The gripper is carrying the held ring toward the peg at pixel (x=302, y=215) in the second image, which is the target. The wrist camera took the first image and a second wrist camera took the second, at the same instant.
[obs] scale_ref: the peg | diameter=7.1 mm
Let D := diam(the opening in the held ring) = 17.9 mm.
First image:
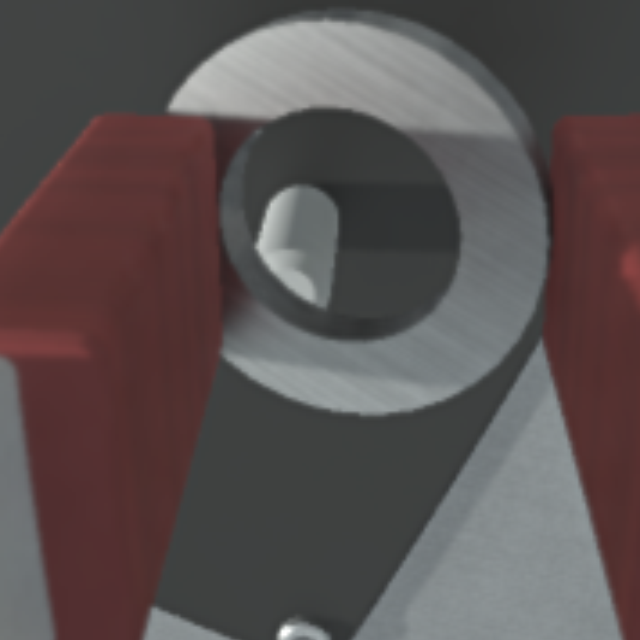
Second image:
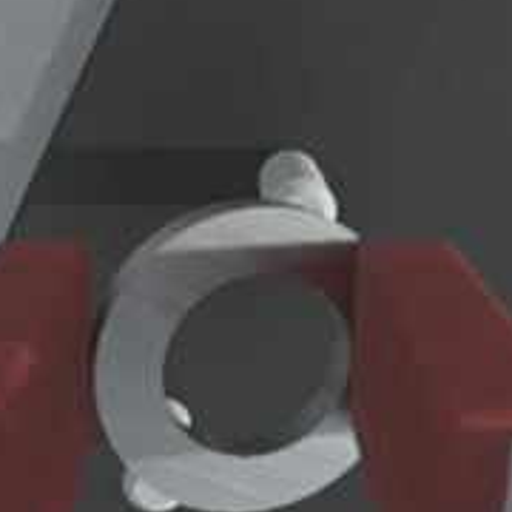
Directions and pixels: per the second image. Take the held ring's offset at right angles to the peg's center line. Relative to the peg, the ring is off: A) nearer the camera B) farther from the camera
B
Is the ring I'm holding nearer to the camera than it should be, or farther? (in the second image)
It's farther than it should be.
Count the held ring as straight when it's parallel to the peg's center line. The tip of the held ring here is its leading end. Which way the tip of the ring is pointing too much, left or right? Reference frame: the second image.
It points too much to the left.
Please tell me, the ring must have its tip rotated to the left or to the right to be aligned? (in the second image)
To the right.
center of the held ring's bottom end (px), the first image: [354, 207]
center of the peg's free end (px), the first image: [287, 294]
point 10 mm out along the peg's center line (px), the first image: [277, 347]
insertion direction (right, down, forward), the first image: [0.01, -0.20, 0.98]
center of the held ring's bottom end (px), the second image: [245, 353]
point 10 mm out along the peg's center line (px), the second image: [311, 241]
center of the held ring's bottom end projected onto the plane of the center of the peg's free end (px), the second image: [242, 319]
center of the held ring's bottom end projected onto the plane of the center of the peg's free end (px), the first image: [358, 168]
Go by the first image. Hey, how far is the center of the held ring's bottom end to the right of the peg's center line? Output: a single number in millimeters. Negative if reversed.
+4.2
